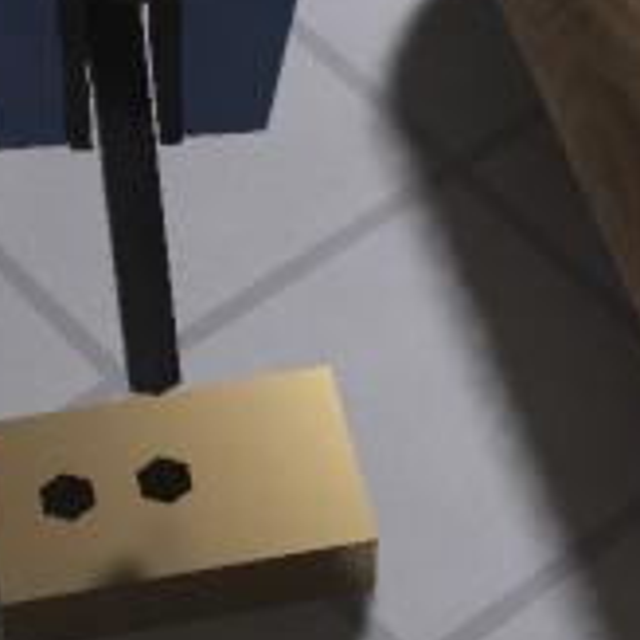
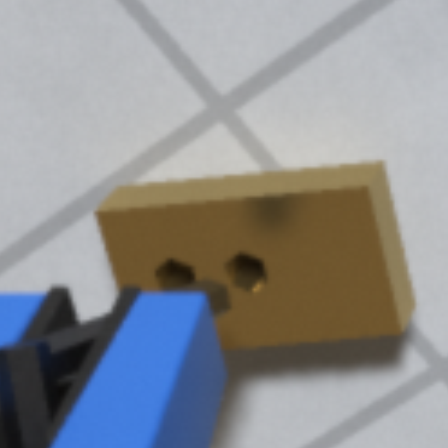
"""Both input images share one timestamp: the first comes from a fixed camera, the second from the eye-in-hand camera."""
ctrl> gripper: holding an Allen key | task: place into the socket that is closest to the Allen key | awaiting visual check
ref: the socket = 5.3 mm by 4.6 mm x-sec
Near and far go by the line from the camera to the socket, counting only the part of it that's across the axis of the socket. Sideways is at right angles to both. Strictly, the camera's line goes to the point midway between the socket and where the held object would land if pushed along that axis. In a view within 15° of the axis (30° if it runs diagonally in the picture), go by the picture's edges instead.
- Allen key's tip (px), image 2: (211, 299)
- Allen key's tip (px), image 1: (154, 382)
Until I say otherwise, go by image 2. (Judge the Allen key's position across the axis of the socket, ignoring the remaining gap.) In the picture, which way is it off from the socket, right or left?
left
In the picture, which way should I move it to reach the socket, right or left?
right
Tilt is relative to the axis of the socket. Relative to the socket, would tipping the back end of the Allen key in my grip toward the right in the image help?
Yes
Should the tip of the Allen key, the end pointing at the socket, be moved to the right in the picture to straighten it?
No
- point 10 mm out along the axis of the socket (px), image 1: (160, 410)
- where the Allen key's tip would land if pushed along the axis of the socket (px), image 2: (241, 257)
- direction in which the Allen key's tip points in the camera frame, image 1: [0.06, 0.77, 0.63]
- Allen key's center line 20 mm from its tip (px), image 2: (138, 327)
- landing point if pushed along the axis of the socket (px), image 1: (159, 462)
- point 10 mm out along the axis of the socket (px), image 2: (220, 309)
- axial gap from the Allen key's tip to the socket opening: 11.3 mm
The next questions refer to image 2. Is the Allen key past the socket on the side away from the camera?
No
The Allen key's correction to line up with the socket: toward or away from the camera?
Away
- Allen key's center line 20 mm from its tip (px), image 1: (130, 175)
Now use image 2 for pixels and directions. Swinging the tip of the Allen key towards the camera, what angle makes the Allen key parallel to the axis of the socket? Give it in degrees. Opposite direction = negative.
13
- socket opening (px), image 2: (246, 272)
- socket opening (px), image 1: (164, 480)
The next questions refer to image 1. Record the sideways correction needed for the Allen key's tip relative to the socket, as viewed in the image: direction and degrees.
Left, 3°
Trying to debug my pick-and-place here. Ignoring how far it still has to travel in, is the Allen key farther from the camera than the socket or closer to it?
Farther
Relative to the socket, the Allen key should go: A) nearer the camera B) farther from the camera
A
